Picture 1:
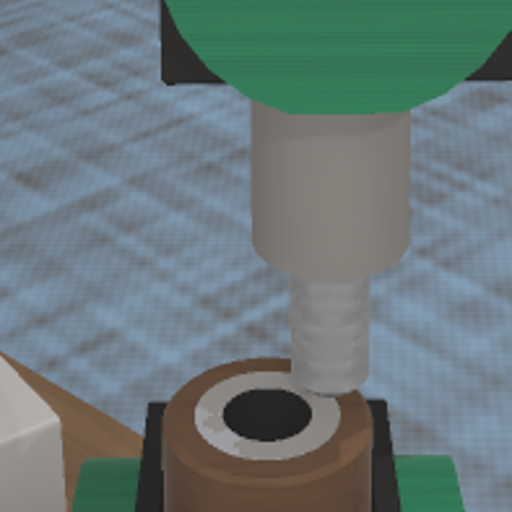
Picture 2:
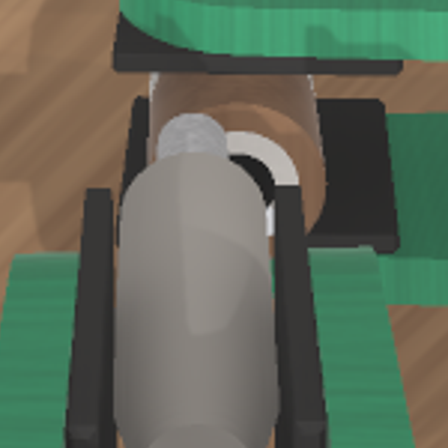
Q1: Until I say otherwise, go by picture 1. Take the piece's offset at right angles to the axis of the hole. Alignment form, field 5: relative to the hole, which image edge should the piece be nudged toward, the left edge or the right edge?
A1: Left edge
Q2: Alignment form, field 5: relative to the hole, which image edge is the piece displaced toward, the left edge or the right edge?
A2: Right edge
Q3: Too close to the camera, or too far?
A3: Too far.
